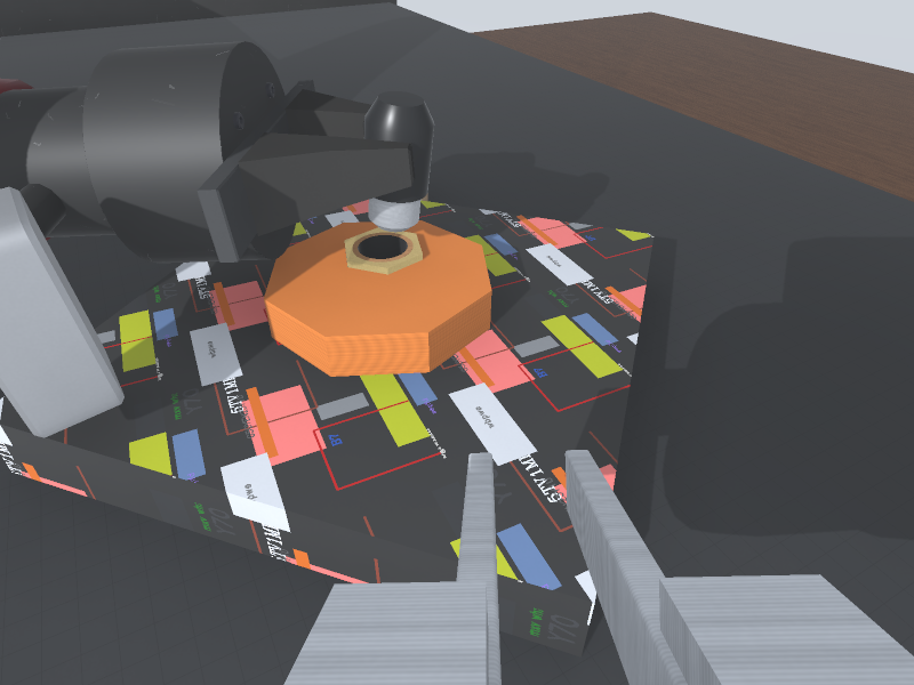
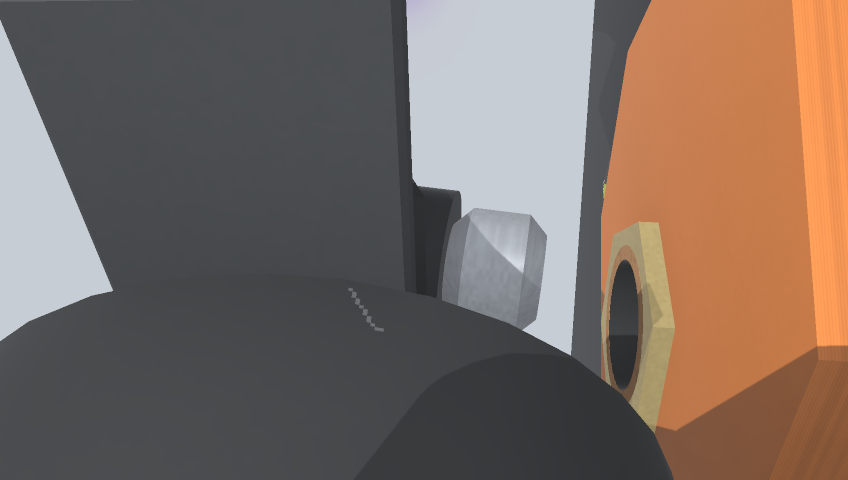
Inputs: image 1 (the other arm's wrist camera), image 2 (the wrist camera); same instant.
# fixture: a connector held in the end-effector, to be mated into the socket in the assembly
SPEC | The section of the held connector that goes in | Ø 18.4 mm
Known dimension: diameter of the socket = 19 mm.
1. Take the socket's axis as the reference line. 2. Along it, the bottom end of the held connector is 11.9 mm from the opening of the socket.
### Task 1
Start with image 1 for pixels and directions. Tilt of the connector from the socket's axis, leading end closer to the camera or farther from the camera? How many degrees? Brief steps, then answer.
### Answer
Leading end at [393, 223]
30 mm back along its center line: [398, 144]
If it were straight, that would be at [388, 142]
The difference has a component of 1.1 px closer to the camera
At about 1.05 px/mm, that's 1.1 / 1.05 = 1.0 mm
Its rear end leans asin(1.0 / 30) = 2° that way, so its leading end points farther from the camera
Final answer: farther, 2°

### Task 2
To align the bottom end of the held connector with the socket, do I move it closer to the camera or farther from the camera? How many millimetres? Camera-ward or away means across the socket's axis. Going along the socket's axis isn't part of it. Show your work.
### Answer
Image 1: leading end at [393, 223], socket at [382, 246]
Image 2: leading end at [541, 277], socket at [622, 324]
Let g be the gap along the axis, d the offset away from image 1's camera, and s the offset to the right in image 1
s ≈ 4.5 mm
In image 1 it looks 8.2 mm out along the axis: 0.88 g + 0.48 d - 0.01 s = 8.2
In image 2 it looks -6.3 mm across the axis (down is positive): 0.82 d - 0.58 s = -6.3
Solving: g = 11.8 mm, d = -4.5 mm
Final answer: farther, 4.5 mm
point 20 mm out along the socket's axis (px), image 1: [379, 198]
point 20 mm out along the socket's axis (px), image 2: [485, 316]
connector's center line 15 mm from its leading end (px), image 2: [443, 264]
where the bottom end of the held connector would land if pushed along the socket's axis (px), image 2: [621, 281]
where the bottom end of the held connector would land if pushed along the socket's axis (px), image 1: [395, 251]
